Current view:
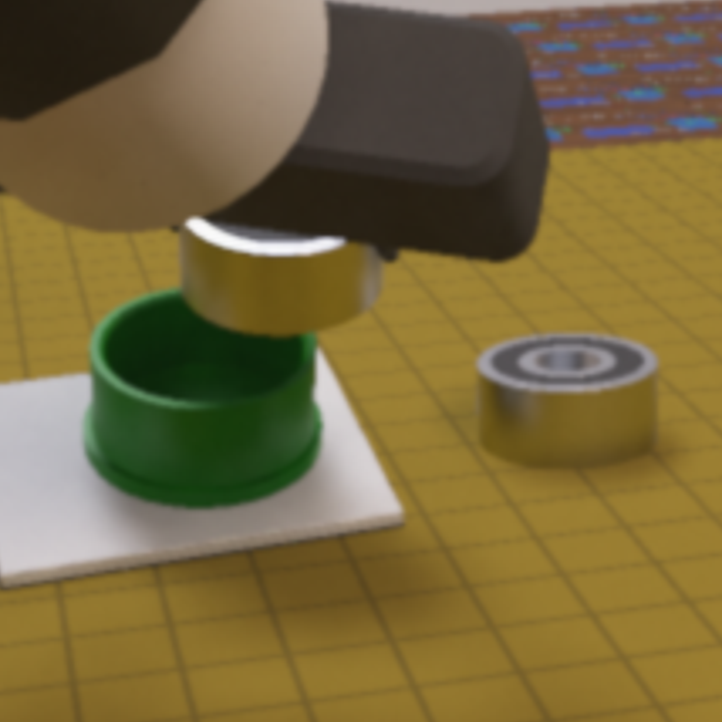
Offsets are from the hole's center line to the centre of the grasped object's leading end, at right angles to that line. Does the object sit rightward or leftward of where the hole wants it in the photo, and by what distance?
Rightward, 17 mm

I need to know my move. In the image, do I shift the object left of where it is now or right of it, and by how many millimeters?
Left of it, 17 mm

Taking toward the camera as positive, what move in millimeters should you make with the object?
-5 mm

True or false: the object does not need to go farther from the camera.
False
